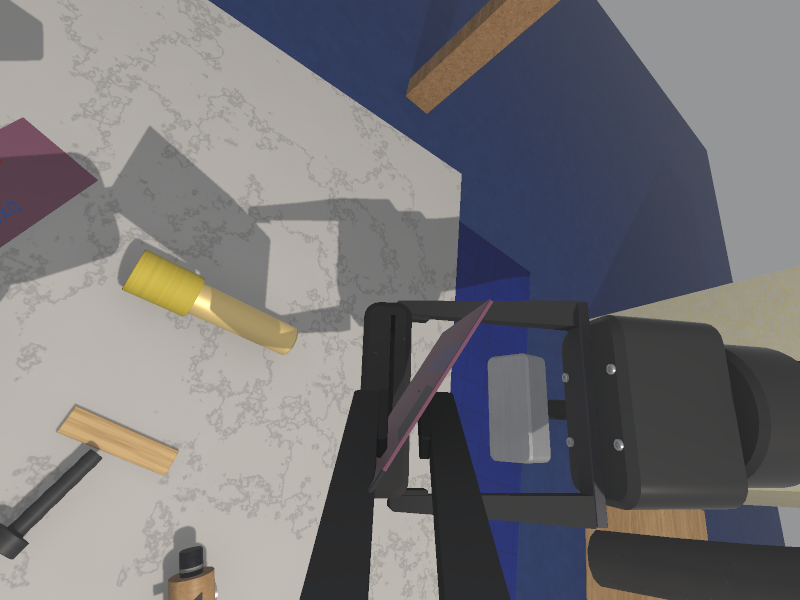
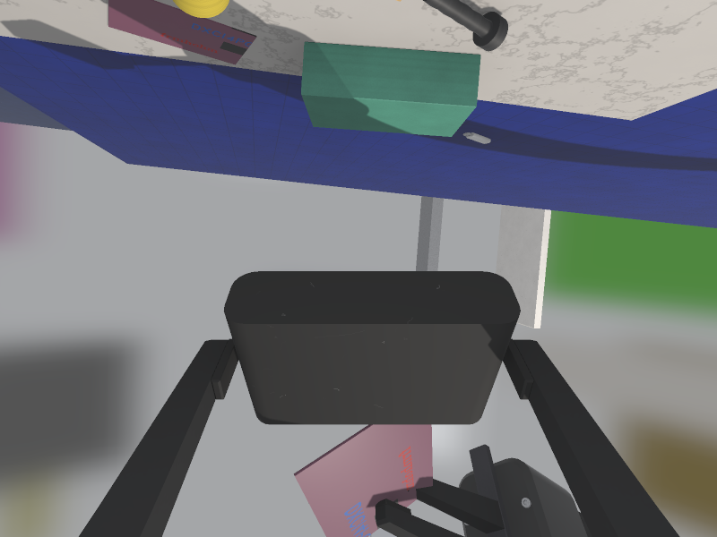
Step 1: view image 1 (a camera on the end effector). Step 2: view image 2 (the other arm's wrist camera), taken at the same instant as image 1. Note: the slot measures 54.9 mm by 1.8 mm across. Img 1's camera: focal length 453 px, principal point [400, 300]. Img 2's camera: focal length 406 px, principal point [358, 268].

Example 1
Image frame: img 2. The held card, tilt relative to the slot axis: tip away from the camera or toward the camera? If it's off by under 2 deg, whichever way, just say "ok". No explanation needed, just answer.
ok

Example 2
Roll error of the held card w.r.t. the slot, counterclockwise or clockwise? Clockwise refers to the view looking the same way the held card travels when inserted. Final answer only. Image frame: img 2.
clockwise

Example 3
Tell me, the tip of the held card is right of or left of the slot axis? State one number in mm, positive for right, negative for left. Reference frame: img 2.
+3.6

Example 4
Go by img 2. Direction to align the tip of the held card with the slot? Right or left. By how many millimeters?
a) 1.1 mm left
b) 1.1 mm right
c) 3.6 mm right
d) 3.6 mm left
d

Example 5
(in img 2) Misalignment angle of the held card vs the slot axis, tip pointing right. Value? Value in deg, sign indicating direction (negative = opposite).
-7

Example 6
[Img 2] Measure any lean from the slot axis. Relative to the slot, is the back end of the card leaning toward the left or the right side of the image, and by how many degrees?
Toward the right side, 7 degrees

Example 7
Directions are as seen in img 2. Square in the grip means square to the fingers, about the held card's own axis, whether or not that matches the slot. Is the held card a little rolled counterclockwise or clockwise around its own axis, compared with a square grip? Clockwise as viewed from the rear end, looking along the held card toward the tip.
clockwise

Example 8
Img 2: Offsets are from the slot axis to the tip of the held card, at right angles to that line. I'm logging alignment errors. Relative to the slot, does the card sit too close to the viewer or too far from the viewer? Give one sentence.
It sits too close to the viewer.
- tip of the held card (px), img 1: [405, 392]
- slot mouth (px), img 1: [391, 383]
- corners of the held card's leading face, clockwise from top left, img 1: [440, 335], [442, 337], [369, 450], [367, 449]
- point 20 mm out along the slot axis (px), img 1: [391, 377]
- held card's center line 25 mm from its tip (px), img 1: [408, 395]
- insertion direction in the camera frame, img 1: [-0.02, 0.28, 0.96]
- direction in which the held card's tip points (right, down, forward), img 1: [-0.02, 0.15, 0.99]
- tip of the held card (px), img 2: [366, 427]
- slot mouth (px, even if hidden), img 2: [355, 407]
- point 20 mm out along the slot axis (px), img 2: [356, 436]
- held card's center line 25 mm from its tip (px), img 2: [374, 461]
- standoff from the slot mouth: 3.0 mm
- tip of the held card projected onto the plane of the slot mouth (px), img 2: [366, 422]
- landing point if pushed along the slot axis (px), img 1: [405, 392]
